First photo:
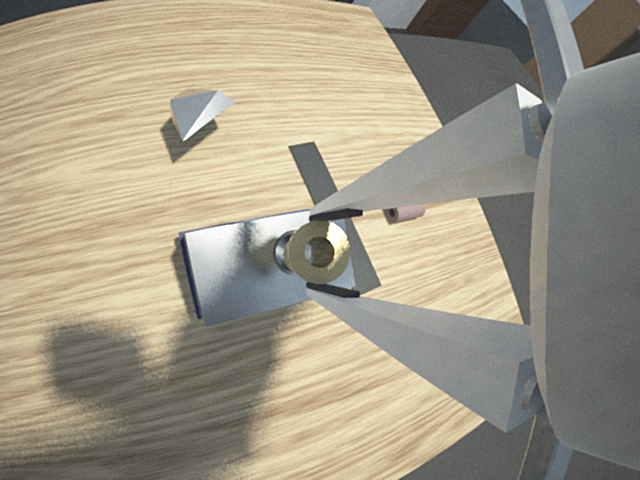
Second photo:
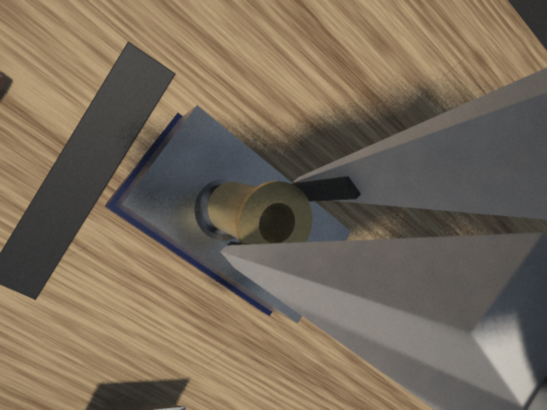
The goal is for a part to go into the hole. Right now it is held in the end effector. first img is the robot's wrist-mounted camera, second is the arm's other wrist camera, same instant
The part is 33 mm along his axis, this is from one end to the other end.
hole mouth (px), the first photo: (295, 252)
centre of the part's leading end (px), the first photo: (302, 254)
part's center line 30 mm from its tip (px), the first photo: (317, 252)
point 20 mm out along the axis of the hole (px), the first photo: (310, 253)
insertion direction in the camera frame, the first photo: [-0.42, 0.02, 0.91]
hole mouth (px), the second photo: (224, 209)
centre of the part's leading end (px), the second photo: (232, 207)
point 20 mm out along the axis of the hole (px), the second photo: (244, 209)
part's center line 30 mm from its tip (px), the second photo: (272, 221)
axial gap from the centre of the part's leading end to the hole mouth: 7.7 mm
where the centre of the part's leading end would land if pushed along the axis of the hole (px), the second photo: (225, 207)
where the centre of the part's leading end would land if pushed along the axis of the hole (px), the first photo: (296, 254)

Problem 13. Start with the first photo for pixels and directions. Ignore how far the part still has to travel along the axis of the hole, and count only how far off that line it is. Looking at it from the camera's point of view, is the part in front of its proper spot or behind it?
behind

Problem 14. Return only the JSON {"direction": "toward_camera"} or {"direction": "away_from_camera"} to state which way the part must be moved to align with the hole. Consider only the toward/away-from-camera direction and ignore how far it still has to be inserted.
{"direction": "toward_camera"}

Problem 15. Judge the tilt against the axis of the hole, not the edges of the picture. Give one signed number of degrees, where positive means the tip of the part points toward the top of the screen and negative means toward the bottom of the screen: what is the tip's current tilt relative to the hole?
-2

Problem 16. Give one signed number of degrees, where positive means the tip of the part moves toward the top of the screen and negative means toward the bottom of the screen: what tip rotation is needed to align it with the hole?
2

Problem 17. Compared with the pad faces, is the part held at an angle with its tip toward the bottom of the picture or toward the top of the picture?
down

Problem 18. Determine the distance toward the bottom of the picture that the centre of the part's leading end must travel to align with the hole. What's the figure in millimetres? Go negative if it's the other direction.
-0.7

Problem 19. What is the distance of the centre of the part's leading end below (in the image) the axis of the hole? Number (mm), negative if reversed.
0.7

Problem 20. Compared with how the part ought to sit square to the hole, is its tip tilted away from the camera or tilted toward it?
Away from the camera
